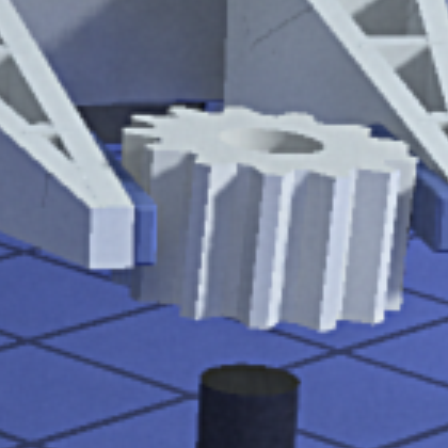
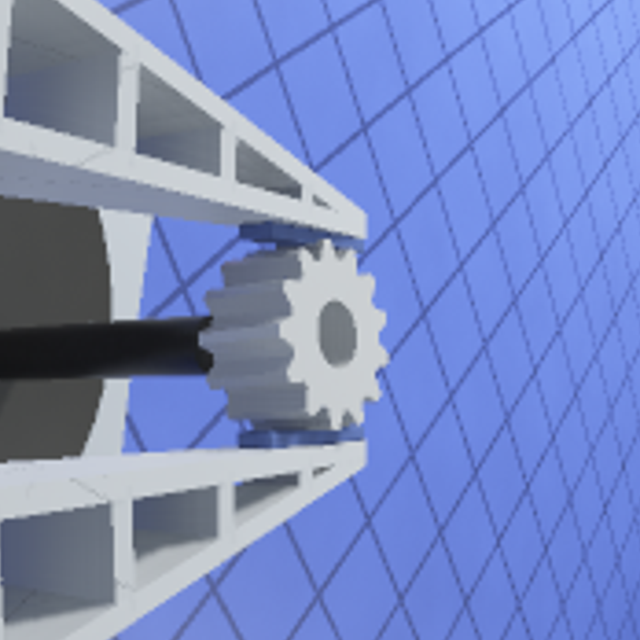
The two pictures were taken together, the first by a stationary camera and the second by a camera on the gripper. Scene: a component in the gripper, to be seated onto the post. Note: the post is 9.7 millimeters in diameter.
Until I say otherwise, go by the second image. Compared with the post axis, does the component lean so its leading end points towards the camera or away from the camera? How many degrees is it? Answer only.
1° away
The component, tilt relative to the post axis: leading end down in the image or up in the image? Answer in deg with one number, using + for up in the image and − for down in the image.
-3
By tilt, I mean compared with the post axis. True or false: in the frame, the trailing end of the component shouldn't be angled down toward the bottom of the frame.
False
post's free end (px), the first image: (249, 379)
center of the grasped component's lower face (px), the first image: (255, 289)
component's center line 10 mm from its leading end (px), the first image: (266, 188)
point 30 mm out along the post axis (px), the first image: (267, 76)
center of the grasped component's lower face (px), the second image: (259, 342)
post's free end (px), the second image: (213, 345)
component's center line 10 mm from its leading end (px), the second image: (311, 337)
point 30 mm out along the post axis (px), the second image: (375, 338)
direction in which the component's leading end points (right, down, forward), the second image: [-0.88, 0.07, 0.46]
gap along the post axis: 9.1 mm
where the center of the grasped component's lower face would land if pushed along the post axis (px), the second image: (213, 344)
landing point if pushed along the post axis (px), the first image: (250, 379)
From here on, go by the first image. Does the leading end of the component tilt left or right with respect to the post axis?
left
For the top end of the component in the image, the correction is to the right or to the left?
left
